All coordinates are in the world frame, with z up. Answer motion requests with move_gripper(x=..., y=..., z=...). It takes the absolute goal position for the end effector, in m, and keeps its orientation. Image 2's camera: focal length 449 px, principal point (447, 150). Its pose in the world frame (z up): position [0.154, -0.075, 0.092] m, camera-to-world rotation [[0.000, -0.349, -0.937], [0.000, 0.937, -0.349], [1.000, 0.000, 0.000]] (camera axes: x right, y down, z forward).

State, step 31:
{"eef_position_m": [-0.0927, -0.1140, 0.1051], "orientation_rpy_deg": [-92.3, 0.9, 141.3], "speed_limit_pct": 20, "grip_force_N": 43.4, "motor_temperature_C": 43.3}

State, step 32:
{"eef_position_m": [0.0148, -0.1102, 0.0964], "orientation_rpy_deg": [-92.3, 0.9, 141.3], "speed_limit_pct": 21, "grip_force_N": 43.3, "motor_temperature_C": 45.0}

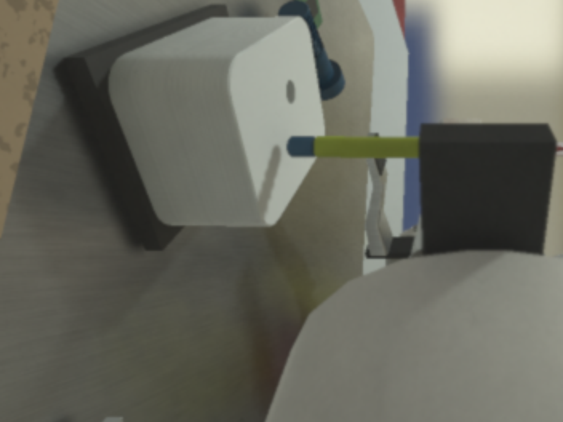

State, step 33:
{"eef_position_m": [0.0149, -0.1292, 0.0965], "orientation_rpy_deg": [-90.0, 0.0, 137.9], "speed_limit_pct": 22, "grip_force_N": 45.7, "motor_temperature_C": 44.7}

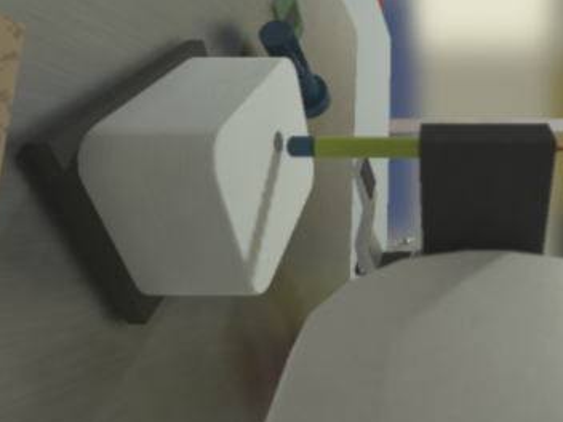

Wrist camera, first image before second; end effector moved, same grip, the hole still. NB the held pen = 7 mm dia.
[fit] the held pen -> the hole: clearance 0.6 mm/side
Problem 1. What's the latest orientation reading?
[-90.0, 0.0, 137.9]

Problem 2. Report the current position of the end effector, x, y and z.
[0.0149, -0.1292, 0.0965]

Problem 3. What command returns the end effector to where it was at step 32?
move_gripper(x=0.0148, y=-0.1102, z=0.0964)

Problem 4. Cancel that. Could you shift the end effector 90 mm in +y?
move_gripper(x=0.0149, y=-0.0392, z=0.0965)
